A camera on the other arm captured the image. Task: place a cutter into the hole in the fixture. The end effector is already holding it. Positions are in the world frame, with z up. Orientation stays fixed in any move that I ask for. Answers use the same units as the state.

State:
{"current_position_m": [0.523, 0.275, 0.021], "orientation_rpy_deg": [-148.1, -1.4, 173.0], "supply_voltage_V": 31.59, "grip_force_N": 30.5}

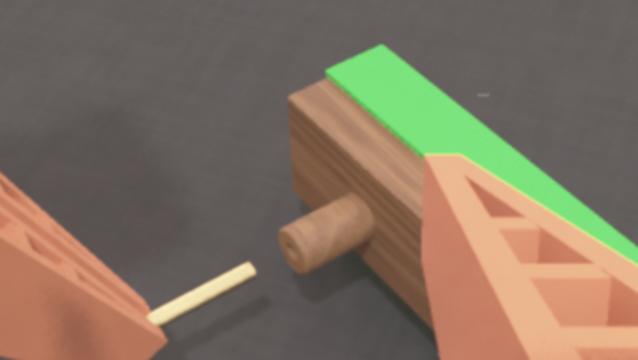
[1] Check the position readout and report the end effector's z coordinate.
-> 0.021
